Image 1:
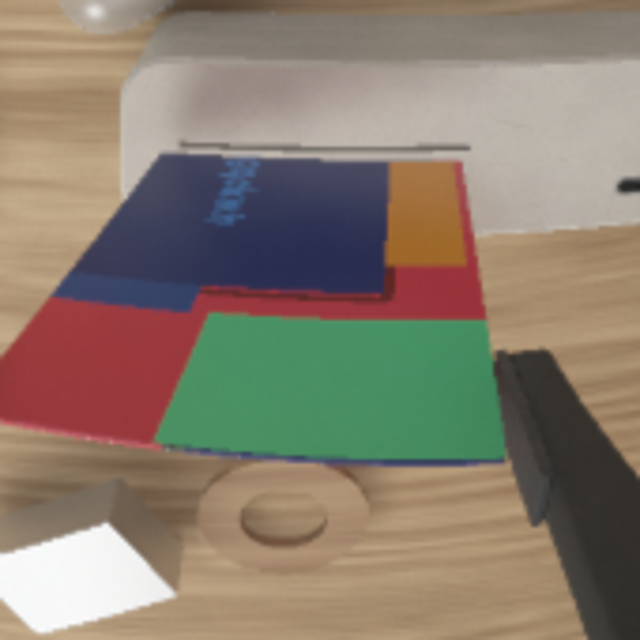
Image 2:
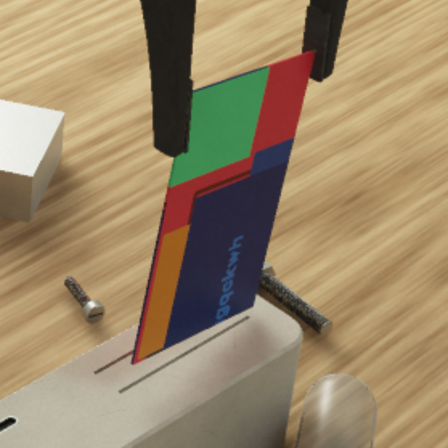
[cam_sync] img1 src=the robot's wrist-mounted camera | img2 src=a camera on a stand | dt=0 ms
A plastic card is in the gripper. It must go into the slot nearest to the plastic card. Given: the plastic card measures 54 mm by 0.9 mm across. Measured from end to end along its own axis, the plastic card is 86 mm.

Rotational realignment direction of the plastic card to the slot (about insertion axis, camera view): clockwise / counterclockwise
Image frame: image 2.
clockwise
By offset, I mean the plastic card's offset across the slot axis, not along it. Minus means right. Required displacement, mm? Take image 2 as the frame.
2 mm
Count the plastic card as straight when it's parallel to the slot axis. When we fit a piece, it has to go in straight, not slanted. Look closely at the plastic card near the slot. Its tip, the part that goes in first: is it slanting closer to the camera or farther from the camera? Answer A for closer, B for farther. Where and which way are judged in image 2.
A
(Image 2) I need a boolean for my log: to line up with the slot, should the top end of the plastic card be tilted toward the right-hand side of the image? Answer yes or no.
no
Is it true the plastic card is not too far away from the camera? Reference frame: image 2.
No
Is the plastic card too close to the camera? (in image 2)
No.
